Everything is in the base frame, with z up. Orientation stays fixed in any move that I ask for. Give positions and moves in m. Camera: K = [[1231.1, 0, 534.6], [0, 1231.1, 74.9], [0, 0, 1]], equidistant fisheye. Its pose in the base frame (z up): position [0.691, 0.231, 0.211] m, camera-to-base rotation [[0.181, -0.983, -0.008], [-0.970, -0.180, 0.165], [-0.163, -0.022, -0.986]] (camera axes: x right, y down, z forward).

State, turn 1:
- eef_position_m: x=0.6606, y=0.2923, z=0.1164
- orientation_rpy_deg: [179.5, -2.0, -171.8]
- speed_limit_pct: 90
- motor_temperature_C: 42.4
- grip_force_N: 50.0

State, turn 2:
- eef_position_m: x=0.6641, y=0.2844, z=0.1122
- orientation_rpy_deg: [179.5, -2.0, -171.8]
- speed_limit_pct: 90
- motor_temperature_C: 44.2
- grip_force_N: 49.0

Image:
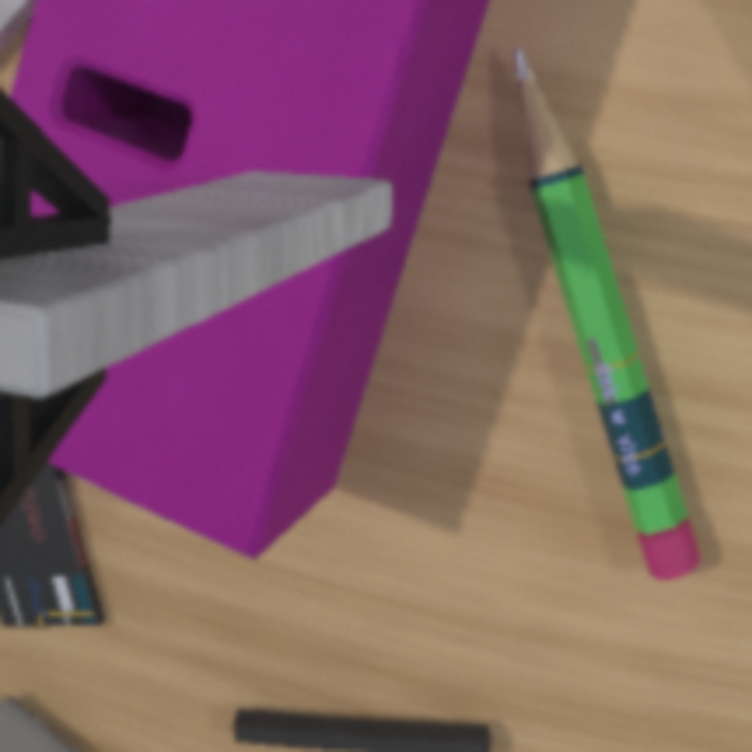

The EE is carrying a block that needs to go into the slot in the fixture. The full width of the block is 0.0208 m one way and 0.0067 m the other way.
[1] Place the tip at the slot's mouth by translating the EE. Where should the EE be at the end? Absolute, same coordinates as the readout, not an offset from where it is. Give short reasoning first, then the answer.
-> Now at x=0.6641, y=0.2844, z=0.1122
Move by x=0.0045, y=0.0386, z=-0.0119
x: 0.6641 + 0.0045 = 0.6686
y: 0.2844 + 0.0386 = 0.3230
z: 0.1122 - 0.0119 = 0.1003
So: x=0.6686, y=0.3230, z=0.1003
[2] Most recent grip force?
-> 49.0 N
